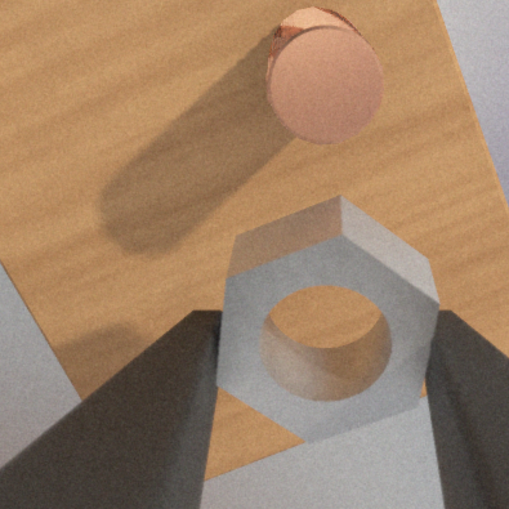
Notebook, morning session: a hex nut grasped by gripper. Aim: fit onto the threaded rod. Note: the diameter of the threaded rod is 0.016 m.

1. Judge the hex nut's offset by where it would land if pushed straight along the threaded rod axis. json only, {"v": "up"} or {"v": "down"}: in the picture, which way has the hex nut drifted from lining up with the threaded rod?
{"v": "down"}

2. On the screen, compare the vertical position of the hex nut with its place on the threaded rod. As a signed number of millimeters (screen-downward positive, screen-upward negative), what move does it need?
-27.2 mm

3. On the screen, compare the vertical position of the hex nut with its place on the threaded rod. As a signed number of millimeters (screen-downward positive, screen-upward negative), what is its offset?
+27.2 mm

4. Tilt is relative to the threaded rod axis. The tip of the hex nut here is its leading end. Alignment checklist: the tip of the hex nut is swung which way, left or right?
right

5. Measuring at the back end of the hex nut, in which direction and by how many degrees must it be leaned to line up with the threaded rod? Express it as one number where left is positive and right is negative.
-2.5°

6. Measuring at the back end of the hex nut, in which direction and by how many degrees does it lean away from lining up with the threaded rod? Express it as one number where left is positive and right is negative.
+2.5°

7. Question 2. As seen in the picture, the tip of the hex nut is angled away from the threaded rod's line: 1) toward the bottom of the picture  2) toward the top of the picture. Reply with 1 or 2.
2

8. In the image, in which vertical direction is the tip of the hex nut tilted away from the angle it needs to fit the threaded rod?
Up
